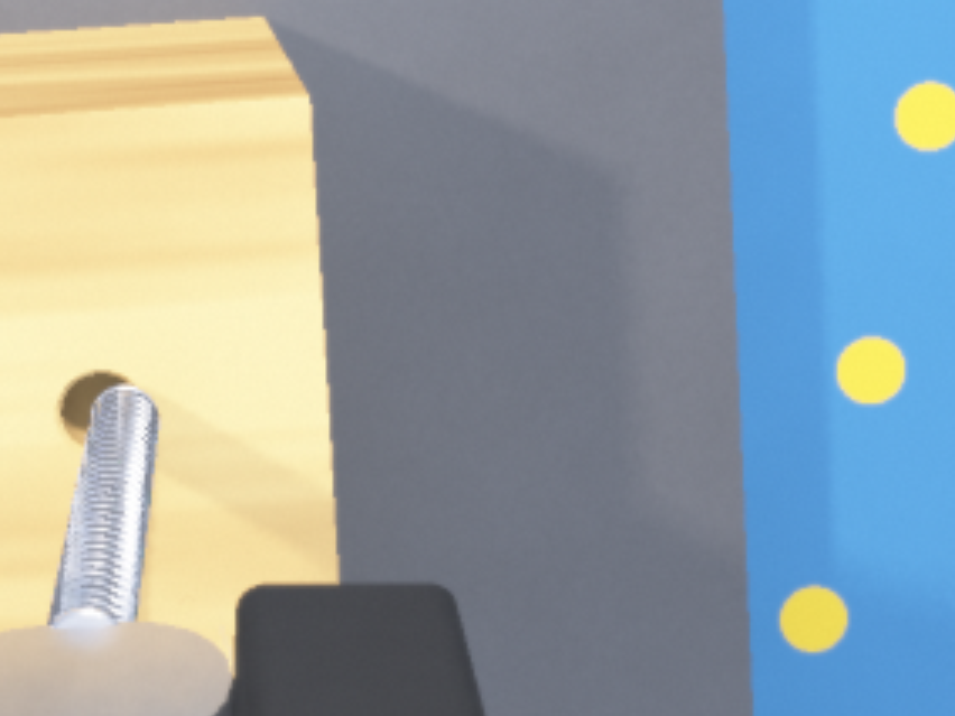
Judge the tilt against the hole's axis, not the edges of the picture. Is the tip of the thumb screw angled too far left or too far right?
Too far right

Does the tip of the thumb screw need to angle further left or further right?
Further left

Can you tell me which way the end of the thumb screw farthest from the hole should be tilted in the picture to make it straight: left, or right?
Right

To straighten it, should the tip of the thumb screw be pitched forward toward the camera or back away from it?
The tip should be pitched back away from the camera.

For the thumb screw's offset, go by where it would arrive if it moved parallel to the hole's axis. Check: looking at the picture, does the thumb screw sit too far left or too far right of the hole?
Too far right
